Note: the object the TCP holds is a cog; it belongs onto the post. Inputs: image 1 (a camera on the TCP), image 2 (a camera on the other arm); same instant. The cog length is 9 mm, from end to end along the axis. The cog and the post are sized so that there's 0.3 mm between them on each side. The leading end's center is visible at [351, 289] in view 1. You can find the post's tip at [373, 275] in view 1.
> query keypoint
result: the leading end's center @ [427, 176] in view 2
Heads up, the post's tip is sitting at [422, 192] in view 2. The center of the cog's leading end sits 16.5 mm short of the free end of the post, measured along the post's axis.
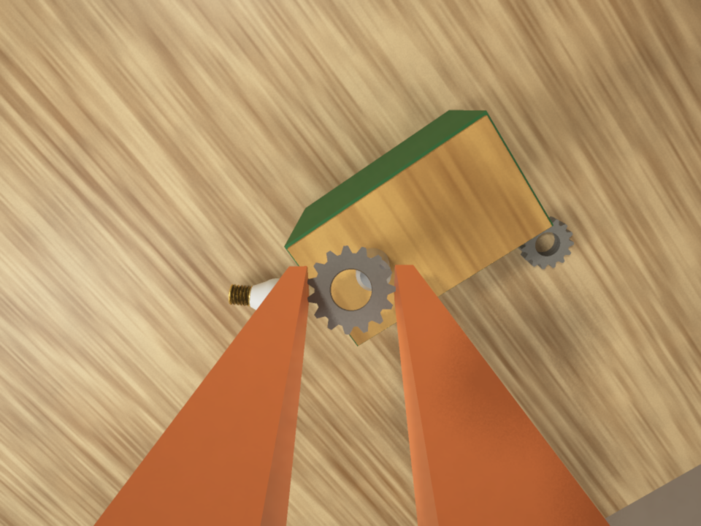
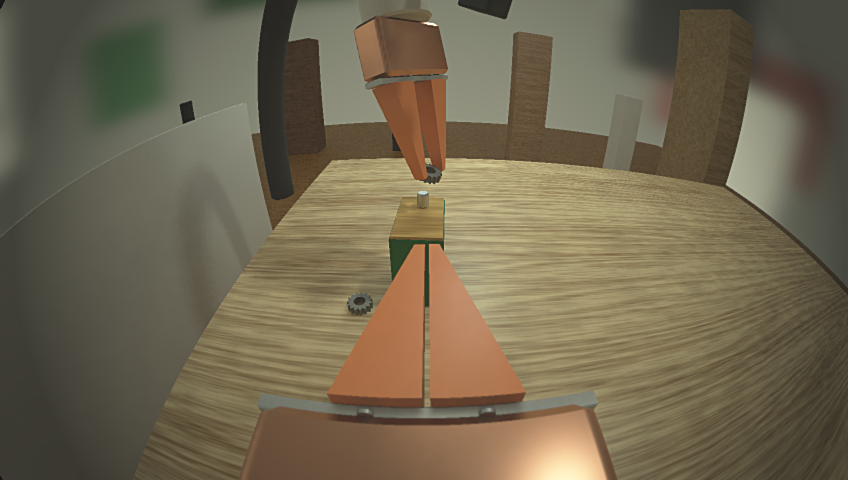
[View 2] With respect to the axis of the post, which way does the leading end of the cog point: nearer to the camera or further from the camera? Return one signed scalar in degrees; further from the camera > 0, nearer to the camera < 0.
12

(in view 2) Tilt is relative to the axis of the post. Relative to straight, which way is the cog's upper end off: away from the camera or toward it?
Its upper end is off toward the camera.

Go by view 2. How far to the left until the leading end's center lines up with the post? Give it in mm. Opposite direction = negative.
5

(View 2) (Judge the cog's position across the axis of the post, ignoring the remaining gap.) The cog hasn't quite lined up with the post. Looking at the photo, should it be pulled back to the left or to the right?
It should be pulled back to the left.

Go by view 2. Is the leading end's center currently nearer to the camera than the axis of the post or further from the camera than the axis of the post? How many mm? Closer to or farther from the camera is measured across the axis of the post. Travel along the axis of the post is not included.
Further, 6 mm

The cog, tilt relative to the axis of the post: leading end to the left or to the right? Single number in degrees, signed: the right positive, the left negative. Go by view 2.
-15
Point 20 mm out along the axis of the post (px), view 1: [375, 294]
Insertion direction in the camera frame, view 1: [0.01, -0.28, 0.96]
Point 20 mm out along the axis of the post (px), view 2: [422, 175]
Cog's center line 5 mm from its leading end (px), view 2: [428, 173]
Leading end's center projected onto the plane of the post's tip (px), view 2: [427, 190]
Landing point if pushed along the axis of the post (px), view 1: [352, 274]
